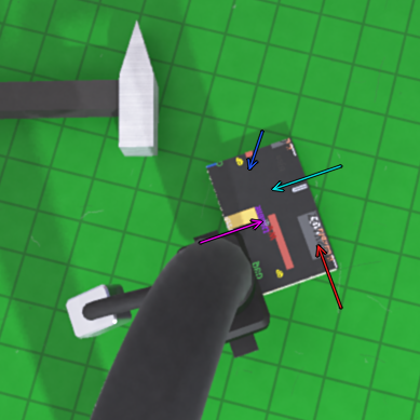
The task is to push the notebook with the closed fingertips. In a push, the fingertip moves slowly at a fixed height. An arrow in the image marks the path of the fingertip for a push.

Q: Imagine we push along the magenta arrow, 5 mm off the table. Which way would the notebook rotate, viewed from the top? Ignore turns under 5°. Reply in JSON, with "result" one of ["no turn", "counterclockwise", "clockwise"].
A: {"result": "no turn"}
